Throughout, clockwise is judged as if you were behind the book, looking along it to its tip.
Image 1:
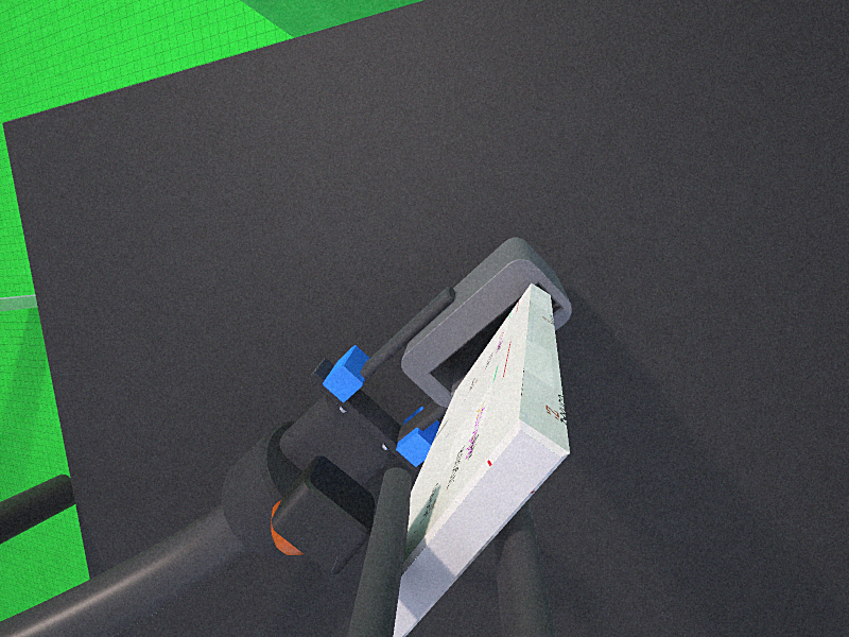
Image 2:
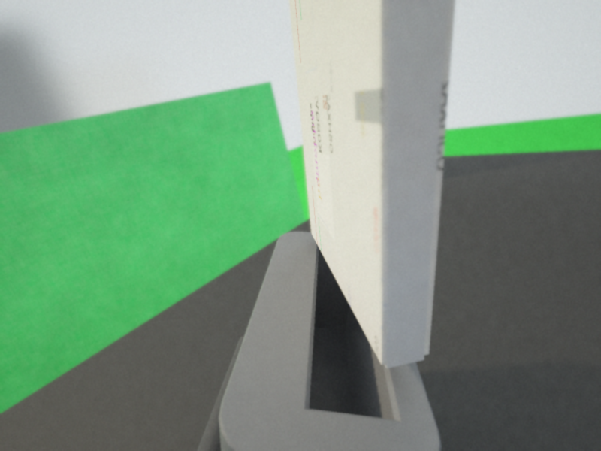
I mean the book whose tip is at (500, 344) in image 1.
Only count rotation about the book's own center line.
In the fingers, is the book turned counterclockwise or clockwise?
clockwise
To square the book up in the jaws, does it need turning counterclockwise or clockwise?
counterclockwise
